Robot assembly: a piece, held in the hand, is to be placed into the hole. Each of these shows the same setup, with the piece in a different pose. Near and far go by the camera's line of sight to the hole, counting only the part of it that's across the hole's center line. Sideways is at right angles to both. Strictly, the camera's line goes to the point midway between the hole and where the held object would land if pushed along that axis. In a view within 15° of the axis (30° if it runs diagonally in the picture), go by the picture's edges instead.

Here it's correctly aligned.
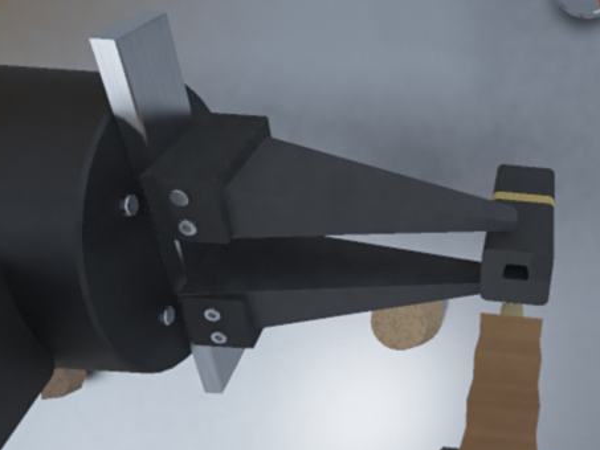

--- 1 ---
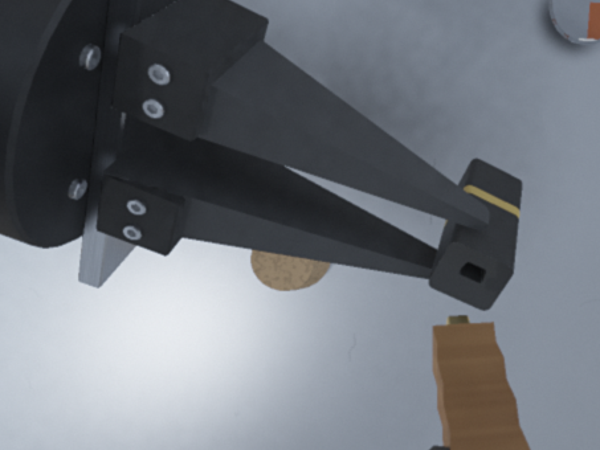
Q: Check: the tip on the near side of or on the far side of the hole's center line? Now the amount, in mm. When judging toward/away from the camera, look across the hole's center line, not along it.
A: 3.5 mm to the far side

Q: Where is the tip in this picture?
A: (457, 321)

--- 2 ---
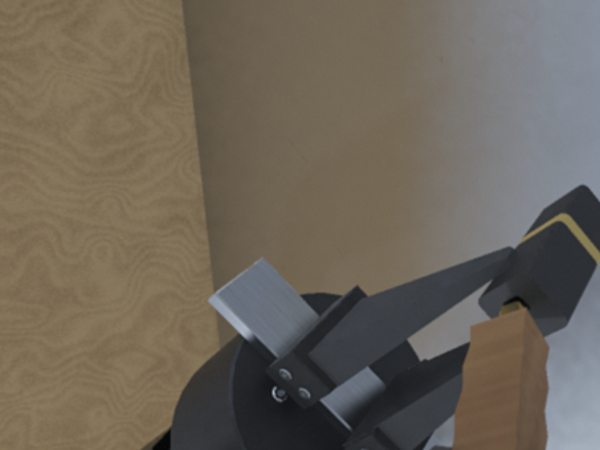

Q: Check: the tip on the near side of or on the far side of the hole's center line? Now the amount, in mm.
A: 0.1 mm to the near side

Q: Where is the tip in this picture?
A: (512, 309)

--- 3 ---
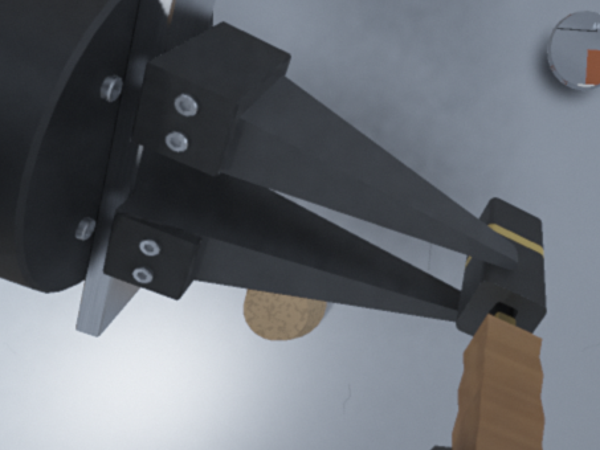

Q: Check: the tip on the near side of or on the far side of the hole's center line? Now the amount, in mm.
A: 0.0 mm

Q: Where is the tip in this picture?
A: (503, 321)

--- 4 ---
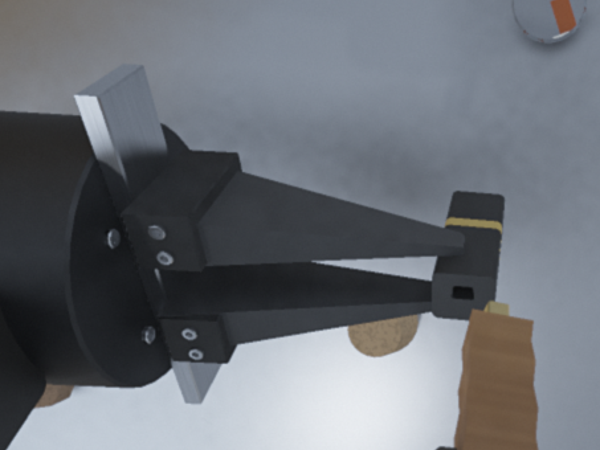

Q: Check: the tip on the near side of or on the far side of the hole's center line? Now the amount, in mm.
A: 17.0 mm to the near side

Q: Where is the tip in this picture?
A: (497, 308)
